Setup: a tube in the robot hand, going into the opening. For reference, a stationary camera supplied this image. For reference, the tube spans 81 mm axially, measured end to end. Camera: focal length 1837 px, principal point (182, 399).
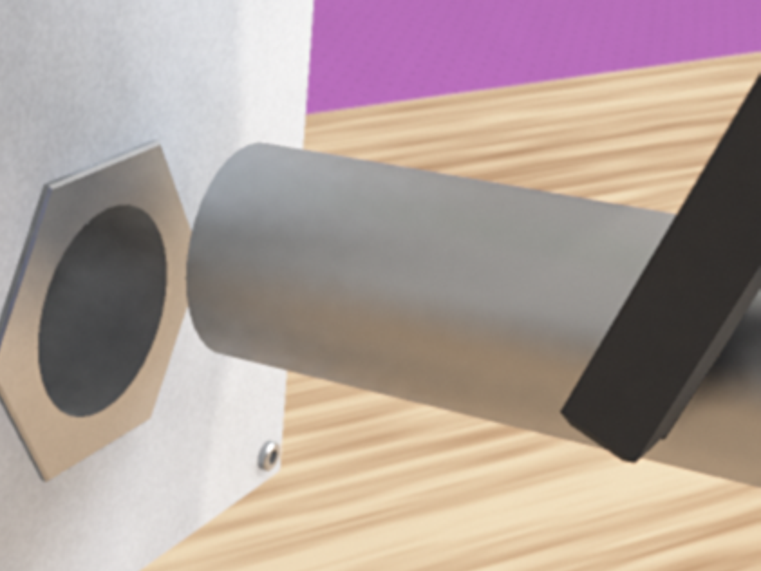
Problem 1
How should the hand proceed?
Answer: Swing the tube's back end 2.9° down in the image, pivoting on its tip. Shift the tube 13 mm down in the image and 10 mm closer to the camera. Then slide it straight in.
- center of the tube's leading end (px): (246, 249)
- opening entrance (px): (105, 312)
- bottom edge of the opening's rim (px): (75, 417)
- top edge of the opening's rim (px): (135, 206)
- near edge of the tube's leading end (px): (191, 231)
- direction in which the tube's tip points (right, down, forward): [-0.83, -0.22, 0.52]
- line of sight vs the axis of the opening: 57.7°
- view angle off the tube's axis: 59.7°
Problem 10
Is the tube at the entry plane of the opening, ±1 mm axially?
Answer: no
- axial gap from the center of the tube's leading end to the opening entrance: 12 mm
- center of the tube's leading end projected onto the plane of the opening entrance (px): (171, 229)
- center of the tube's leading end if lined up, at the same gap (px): (181, 335)
